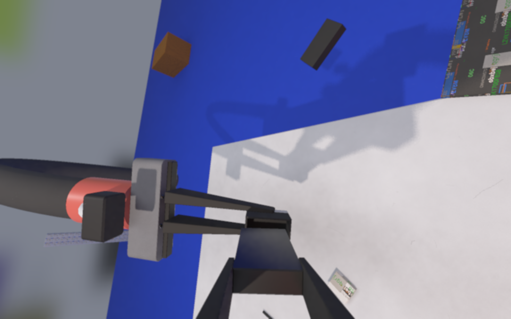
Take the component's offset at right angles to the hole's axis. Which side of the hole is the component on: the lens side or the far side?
the far side

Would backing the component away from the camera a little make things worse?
Yes

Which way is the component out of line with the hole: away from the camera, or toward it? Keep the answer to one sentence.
It is out of line away from the camera.

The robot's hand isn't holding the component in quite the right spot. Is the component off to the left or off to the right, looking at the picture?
It's off to the left.

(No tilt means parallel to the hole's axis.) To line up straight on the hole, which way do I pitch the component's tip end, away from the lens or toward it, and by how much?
Toward the lens, 2°

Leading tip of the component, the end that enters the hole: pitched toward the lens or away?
Away
